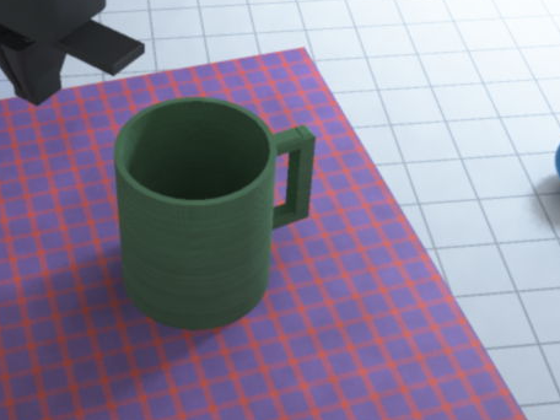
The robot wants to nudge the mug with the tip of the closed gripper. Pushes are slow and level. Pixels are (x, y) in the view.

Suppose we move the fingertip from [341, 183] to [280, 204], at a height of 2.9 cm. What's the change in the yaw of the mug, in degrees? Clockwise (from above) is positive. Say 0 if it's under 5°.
0

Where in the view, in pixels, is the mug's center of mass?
[205, 219]
